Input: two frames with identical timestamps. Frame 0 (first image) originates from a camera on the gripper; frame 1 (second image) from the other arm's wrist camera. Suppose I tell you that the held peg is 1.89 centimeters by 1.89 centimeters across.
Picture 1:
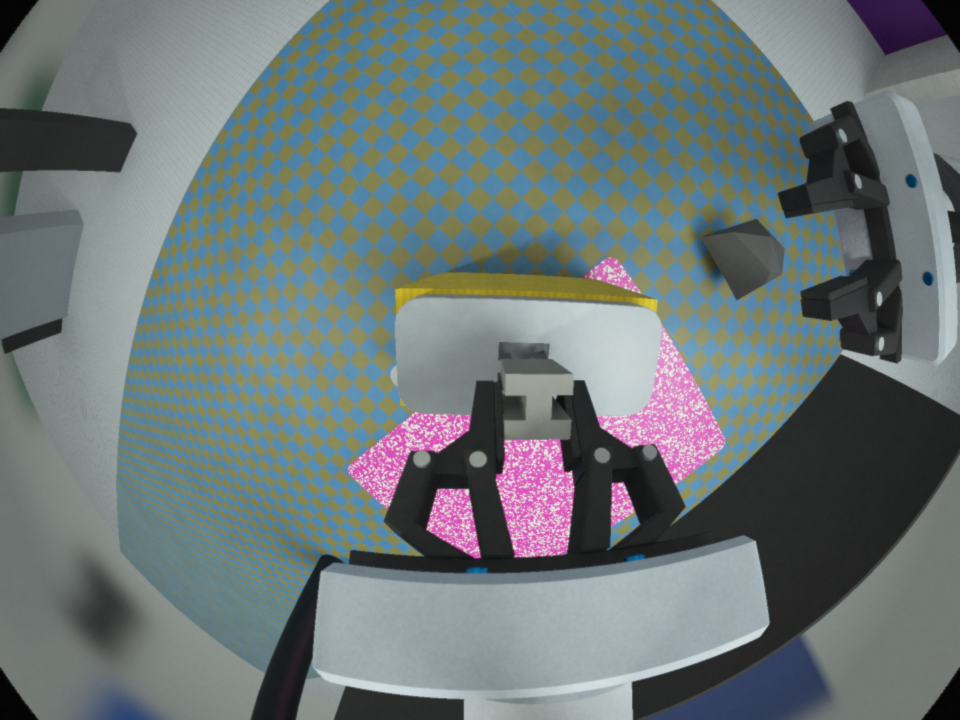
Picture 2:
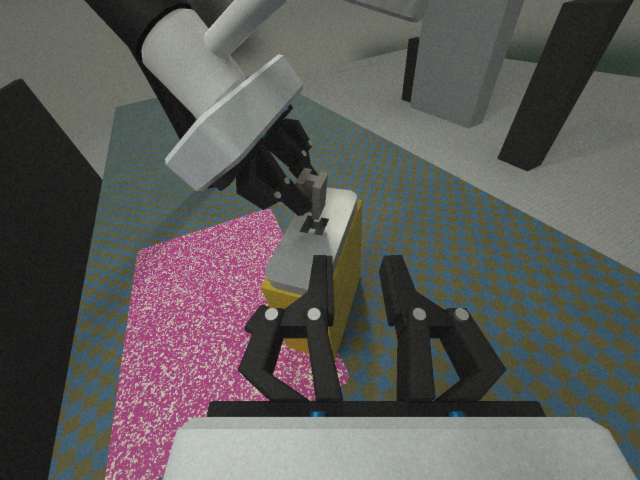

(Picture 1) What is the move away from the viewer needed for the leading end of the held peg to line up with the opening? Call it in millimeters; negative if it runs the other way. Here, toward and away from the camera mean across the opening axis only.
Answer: -1

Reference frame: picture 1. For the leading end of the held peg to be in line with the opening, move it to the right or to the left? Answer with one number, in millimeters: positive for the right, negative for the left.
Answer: 1

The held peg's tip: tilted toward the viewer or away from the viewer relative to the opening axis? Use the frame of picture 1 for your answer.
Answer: away

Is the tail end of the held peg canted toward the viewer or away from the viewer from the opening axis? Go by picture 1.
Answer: toward

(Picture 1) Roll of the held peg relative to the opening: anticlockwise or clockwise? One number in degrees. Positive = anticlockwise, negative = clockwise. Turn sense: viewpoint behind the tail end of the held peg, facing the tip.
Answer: 1.4
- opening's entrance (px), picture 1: [523, 367]
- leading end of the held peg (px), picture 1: [526, 384]
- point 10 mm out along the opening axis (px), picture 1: [525, 375]
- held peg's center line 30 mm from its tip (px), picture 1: [537, 405]
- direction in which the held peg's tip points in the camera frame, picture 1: [0.02, -0.13, 0.99]
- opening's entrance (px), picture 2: [314, 225]
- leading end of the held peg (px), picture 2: [311, 209]
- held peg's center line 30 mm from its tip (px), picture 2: [312, 180]
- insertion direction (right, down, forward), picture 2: [0.12, 0.65, 0.75]
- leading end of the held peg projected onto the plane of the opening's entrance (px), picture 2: [313, 224]
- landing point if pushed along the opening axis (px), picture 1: [521, 369]

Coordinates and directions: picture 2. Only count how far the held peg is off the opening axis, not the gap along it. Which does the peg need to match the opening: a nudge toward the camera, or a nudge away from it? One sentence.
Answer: It needs a nudge toward the camera.

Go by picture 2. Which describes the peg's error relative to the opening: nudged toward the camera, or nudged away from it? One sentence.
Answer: It's nudged away from the camera.
